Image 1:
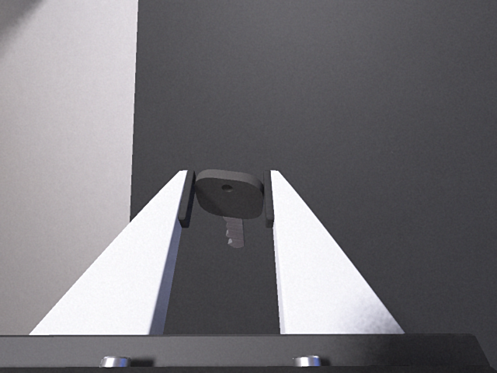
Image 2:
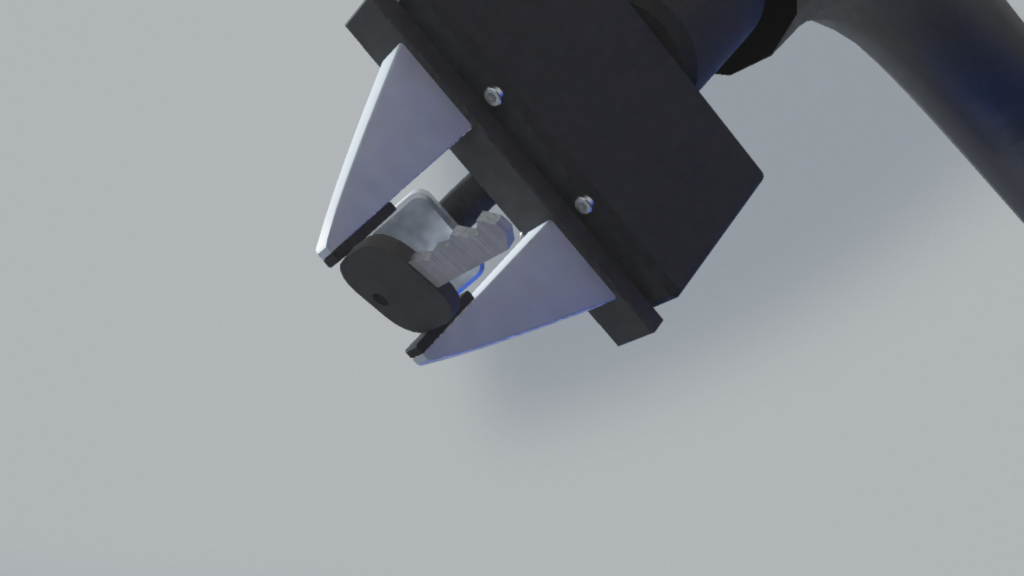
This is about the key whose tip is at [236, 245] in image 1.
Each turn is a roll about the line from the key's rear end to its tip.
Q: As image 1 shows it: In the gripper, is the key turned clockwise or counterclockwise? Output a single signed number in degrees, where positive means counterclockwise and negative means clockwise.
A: -9.4

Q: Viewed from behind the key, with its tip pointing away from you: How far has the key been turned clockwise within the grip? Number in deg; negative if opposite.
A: 9.4

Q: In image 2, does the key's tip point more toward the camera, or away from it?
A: Toward
